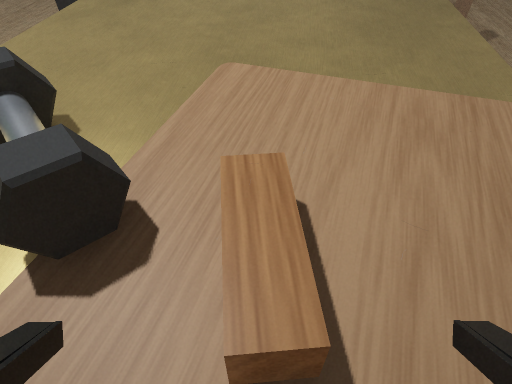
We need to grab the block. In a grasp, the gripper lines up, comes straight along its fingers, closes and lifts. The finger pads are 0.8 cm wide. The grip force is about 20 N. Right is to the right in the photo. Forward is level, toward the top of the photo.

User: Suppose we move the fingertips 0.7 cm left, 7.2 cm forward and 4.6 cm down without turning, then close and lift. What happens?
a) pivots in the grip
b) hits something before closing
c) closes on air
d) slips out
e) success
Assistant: e

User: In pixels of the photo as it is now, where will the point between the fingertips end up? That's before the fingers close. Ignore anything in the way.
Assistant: (244, 233)
